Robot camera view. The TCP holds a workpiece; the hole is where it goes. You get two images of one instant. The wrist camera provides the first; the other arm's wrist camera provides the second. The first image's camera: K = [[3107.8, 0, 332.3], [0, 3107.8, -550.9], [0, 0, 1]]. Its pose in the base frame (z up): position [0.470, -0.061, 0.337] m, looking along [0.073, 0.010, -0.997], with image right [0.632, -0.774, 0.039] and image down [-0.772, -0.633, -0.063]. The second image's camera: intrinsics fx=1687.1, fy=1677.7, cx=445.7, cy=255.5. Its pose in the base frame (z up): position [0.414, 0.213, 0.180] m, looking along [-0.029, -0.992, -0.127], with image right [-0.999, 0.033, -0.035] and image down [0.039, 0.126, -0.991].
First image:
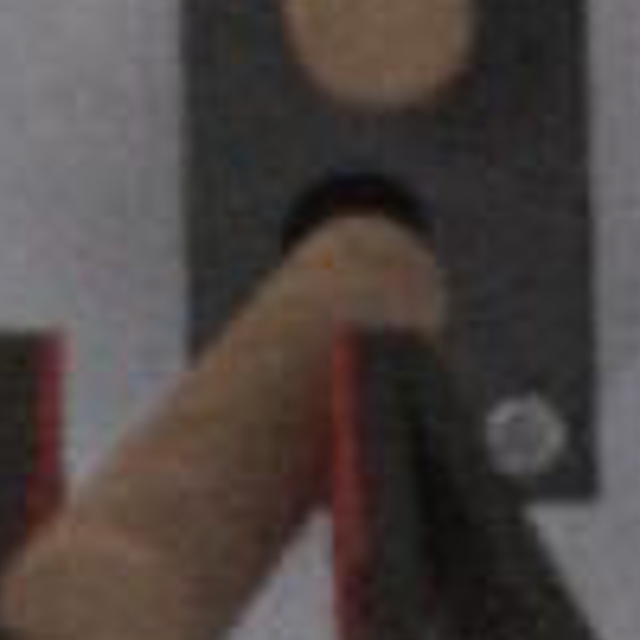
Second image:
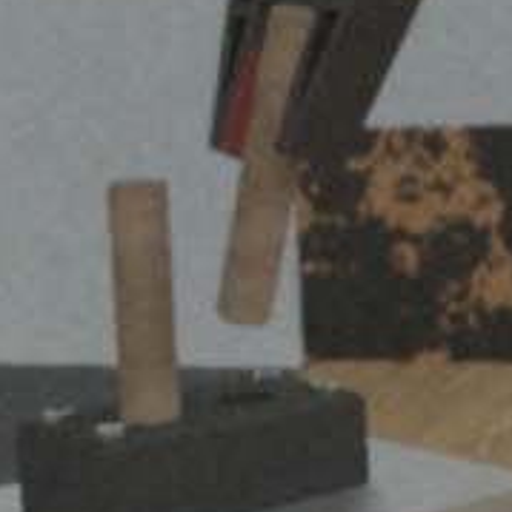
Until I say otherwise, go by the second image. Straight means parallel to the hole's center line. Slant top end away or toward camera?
away
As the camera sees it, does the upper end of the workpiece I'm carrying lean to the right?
Yes
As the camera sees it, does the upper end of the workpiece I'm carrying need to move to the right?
No
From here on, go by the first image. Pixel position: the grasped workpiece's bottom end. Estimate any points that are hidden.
(369, 293)
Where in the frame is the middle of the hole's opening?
(356, 246)
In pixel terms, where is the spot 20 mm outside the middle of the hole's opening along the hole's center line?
(371, 306)
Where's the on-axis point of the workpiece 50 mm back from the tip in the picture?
(143, 577)
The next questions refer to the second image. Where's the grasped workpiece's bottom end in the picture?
(242, 317)
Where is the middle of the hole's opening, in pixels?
(246, 398)
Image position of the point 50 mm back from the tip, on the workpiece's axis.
(291, 55)
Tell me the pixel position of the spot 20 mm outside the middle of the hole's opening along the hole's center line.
(241, 292)
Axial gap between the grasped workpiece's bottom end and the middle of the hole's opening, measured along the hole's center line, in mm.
15.3 mm
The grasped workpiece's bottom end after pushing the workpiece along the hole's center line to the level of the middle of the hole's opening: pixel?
(246, 397)
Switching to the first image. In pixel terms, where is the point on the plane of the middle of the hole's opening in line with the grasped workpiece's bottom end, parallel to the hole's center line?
(358, 247)
